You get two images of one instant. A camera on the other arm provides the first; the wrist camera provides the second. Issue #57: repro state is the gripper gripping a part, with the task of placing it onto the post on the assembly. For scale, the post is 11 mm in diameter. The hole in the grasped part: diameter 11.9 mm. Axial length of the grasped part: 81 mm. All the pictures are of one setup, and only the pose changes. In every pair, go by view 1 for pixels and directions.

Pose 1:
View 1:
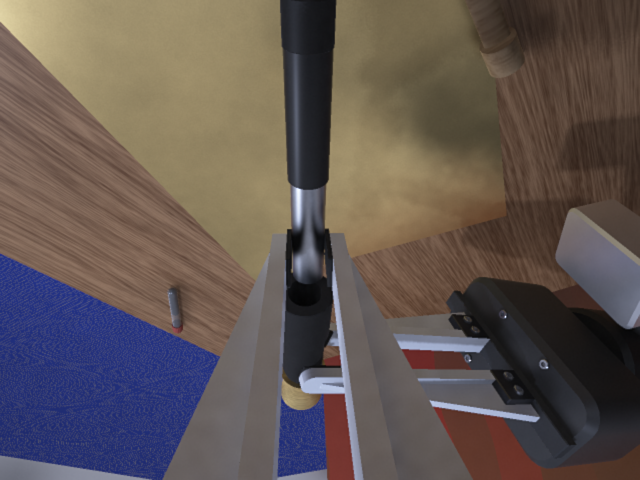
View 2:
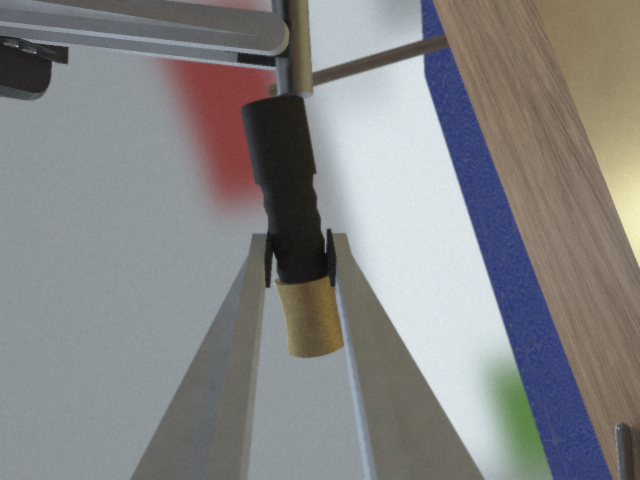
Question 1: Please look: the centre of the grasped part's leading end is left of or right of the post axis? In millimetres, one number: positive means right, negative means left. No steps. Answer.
-1
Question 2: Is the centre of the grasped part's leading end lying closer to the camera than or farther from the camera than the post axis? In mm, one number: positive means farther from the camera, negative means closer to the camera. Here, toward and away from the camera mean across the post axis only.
-8
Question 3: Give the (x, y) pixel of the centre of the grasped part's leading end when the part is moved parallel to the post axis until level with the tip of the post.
(305,289)

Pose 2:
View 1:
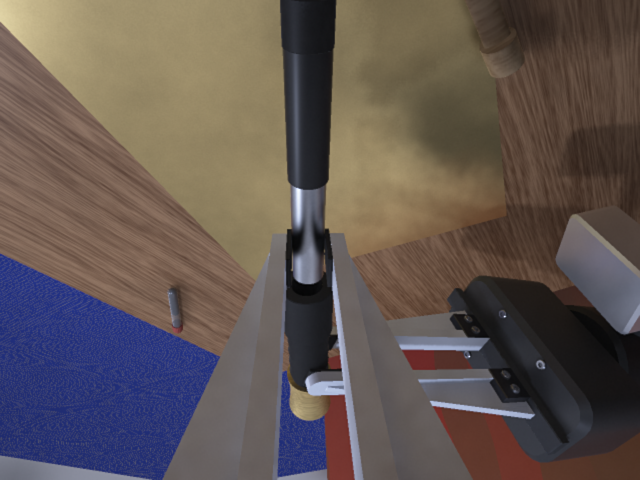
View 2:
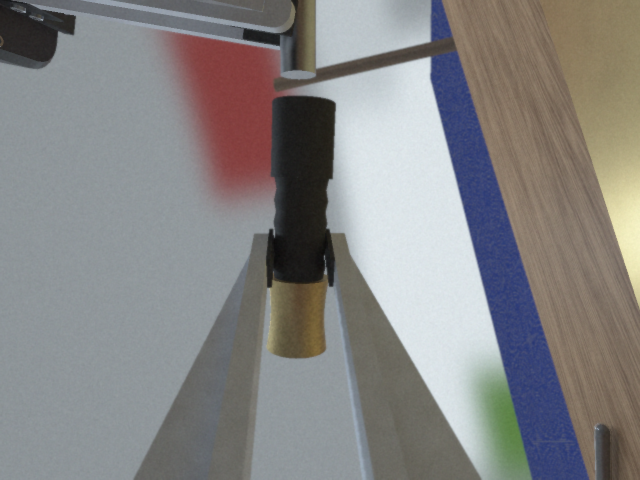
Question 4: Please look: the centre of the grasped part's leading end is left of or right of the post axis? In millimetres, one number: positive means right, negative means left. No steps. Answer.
0
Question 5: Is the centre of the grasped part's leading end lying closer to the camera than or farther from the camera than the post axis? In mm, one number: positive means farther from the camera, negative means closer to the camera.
2
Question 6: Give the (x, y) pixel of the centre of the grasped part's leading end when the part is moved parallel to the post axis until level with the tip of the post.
(306,269)

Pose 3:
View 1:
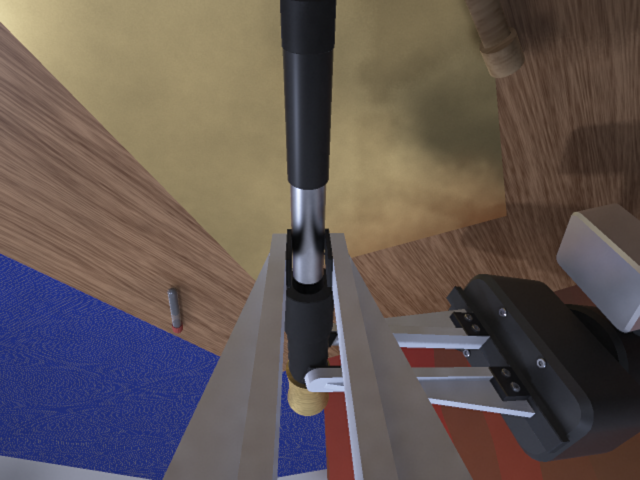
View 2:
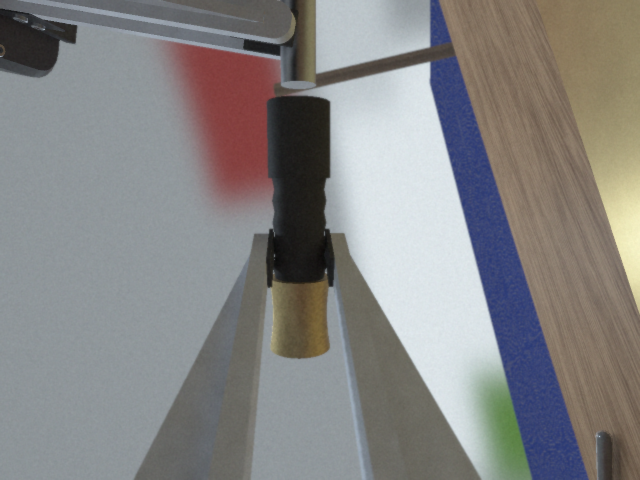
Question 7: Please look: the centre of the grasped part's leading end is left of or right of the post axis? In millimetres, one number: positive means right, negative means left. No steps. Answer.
0
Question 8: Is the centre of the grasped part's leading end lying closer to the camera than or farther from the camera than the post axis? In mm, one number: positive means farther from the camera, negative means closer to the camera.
0
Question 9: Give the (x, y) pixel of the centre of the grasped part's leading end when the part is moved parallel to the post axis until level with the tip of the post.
(308,272)

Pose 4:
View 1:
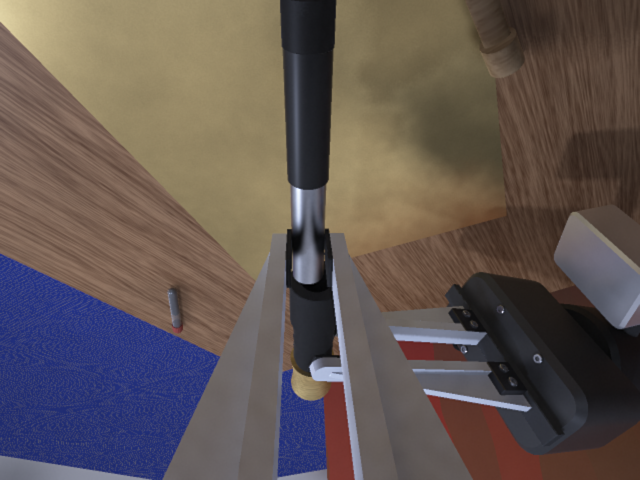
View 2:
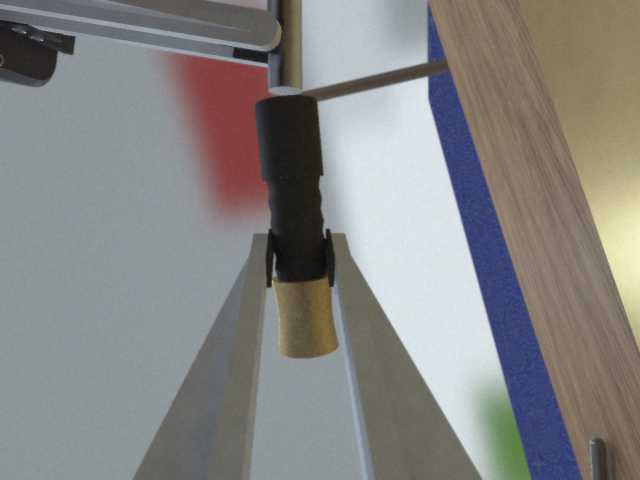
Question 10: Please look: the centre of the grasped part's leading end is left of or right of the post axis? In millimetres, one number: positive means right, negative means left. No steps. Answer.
3
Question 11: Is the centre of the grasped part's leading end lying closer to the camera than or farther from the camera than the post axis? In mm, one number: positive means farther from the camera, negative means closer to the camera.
1
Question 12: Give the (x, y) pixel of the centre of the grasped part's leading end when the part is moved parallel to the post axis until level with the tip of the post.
(316,271)
